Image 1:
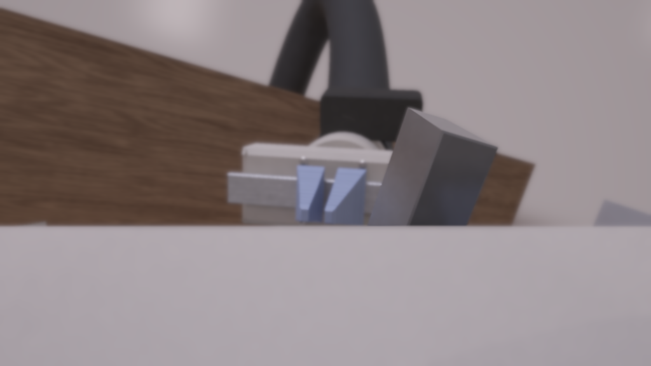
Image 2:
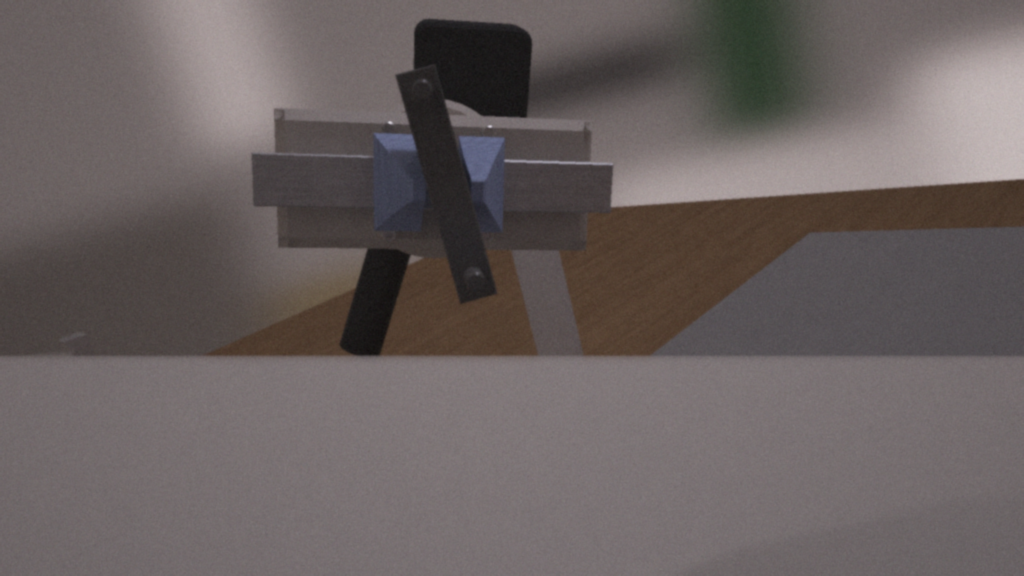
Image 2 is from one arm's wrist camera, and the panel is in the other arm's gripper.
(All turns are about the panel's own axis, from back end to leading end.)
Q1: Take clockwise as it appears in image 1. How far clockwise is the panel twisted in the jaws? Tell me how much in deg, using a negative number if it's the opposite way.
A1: 16

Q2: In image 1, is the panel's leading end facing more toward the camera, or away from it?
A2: away

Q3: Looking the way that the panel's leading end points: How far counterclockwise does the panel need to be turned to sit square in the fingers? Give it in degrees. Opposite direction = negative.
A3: 16

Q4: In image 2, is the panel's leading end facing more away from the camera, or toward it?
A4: toward
